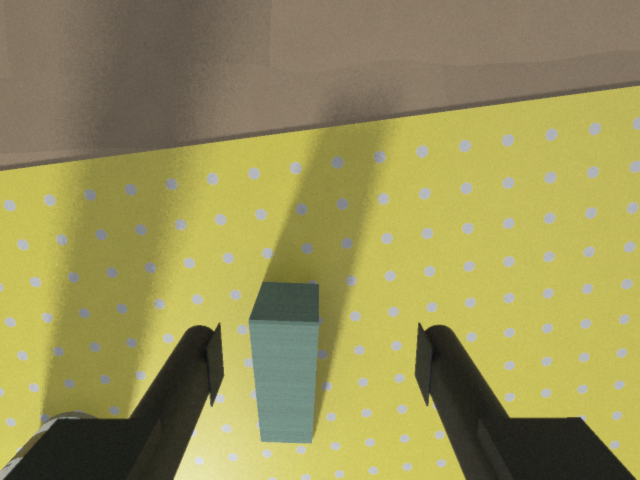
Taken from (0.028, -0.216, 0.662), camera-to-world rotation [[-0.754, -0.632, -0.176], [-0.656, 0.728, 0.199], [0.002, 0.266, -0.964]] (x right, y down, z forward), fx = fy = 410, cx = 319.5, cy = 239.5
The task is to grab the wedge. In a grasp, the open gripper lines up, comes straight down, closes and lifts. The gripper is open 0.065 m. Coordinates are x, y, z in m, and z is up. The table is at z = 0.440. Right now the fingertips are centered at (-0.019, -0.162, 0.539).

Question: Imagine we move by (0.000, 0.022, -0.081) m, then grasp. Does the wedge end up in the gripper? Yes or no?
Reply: Yes

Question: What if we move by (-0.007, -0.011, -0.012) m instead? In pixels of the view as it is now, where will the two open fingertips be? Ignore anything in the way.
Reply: (263, 322) and (443, 322)

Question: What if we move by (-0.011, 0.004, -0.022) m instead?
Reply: (250, 343) and (415, 343)
